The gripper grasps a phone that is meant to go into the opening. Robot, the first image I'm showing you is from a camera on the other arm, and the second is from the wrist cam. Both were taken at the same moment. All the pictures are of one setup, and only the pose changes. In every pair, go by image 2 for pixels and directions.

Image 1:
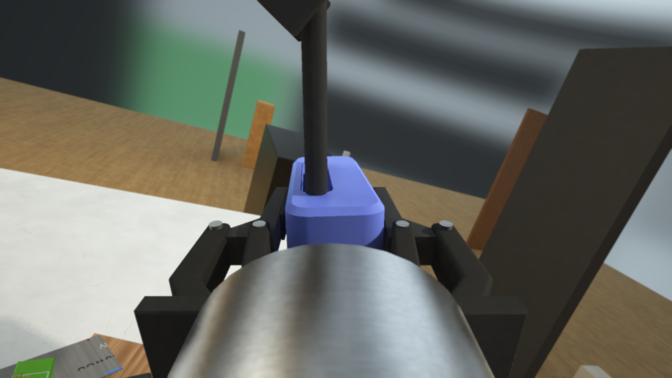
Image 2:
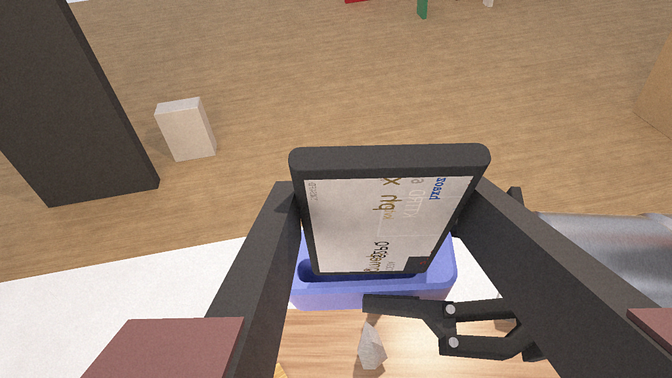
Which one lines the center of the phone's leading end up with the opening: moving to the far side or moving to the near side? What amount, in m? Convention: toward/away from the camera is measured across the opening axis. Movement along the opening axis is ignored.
0.001 m to the far side
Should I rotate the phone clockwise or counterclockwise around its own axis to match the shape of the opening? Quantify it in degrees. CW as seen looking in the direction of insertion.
0°
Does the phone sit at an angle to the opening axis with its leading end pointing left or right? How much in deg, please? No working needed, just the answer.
5° left
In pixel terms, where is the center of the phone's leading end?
[369, 266]
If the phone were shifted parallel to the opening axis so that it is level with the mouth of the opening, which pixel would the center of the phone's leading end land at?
[369, 267]

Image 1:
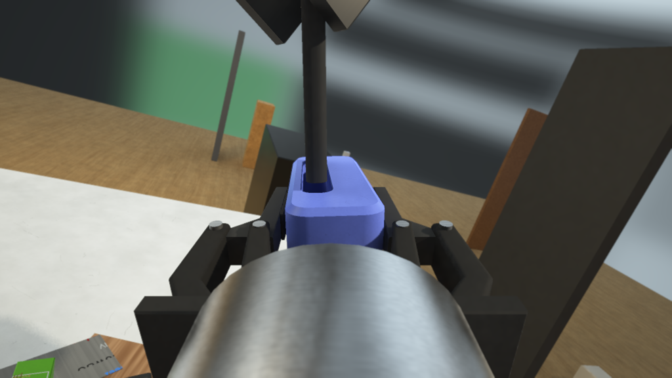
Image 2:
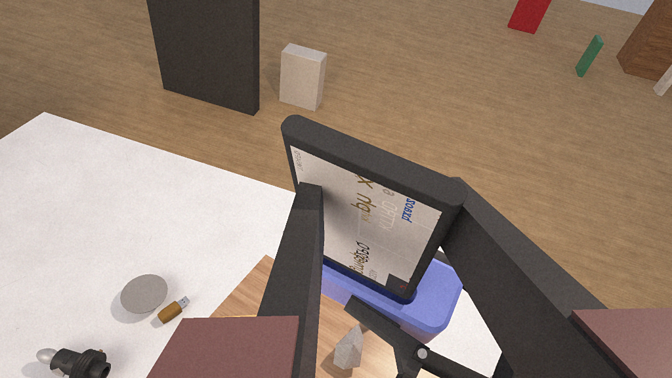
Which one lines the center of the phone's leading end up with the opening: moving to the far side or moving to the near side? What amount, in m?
0.000 m
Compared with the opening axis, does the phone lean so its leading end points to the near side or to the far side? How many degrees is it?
0°
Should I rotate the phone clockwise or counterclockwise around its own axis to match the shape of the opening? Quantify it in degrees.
0°
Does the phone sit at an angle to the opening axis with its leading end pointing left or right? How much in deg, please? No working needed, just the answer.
0°
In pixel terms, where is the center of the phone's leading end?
[359, 266]
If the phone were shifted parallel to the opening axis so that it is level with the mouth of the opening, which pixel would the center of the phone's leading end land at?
[359, 268]

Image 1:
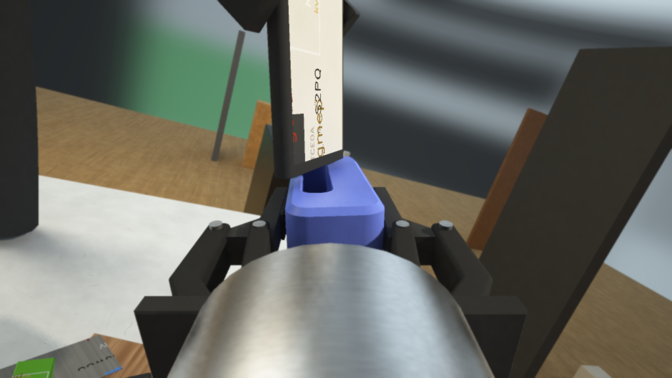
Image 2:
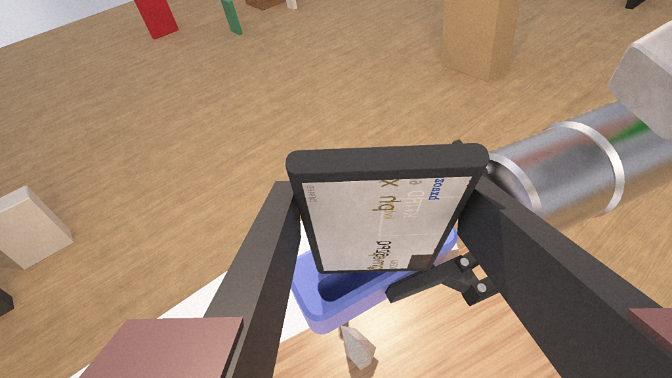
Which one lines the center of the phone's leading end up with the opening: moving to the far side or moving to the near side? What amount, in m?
0.001 m to the far side
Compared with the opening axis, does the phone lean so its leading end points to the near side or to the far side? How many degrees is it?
2° to the far side
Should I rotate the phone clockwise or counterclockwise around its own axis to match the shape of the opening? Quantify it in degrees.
28° counterclockwise
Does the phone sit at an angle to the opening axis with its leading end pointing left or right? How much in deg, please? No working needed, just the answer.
2° right
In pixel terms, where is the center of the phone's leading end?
[373, 264]
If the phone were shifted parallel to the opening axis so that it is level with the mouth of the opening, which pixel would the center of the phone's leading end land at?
[373, 266]

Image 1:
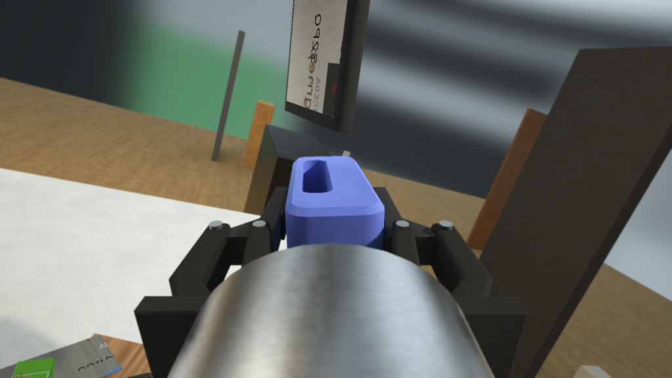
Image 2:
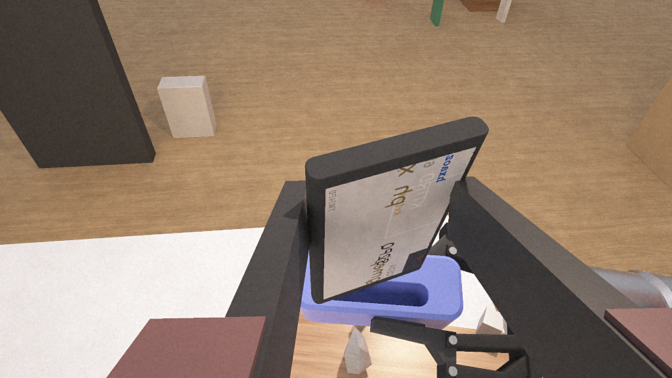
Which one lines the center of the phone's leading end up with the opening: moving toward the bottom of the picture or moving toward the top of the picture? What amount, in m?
0.000 m
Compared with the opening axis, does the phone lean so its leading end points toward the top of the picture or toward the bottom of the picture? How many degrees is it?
7° down
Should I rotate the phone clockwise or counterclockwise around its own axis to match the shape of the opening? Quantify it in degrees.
25° clockwise
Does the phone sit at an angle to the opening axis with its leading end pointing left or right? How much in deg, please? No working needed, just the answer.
3° left
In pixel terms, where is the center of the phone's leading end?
[367, 278]
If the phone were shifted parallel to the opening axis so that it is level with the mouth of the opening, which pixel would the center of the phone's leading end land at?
[365, 291]

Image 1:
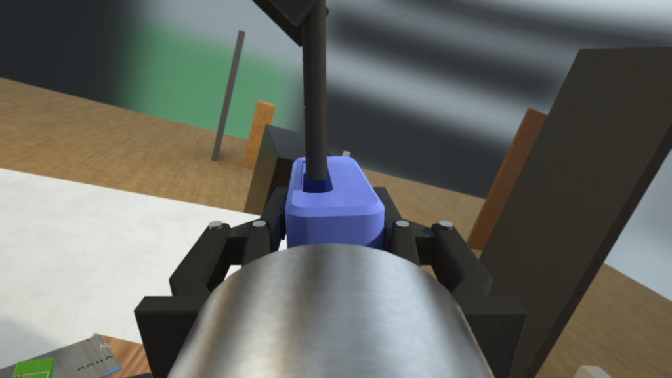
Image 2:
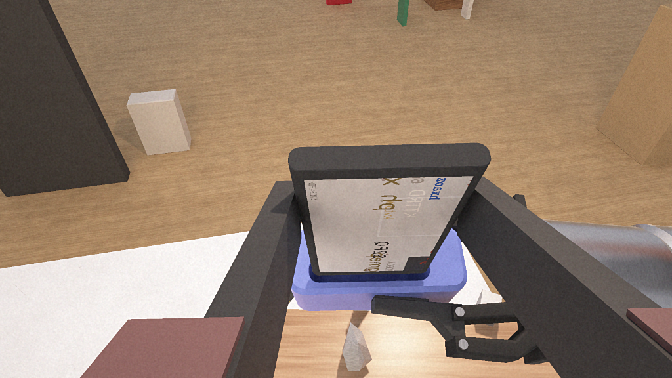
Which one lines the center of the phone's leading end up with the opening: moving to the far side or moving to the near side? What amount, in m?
0.000 m
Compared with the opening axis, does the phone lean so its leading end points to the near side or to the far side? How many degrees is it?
0°
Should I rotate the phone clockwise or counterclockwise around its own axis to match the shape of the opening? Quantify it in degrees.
0°
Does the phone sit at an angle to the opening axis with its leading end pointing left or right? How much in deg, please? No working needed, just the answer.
0°
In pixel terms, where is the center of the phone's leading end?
[369, 266]
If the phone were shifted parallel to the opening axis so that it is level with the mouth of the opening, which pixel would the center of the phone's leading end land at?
[369, 269]
